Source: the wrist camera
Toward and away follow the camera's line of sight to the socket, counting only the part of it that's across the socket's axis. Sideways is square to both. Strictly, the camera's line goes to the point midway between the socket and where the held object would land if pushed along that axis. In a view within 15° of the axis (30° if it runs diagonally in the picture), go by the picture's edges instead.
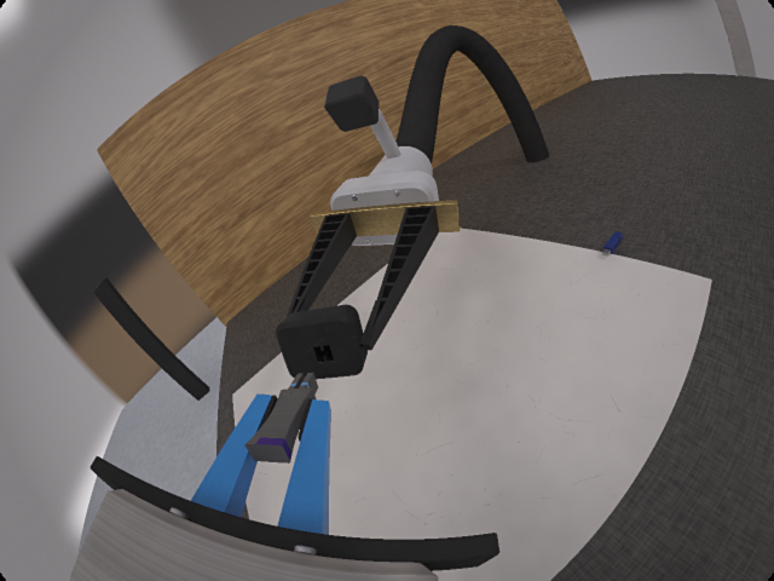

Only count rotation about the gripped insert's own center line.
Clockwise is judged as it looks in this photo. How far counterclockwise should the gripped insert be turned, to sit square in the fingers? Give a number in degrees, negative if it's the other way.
-12
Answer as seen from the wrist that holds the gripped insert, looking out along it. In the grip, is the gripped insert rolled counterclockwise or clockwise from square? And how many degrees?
12° counterclockwise
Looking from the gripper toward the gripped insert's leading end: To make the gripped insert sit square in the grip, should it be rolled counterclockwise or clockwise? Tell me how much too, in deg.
12° clockwise
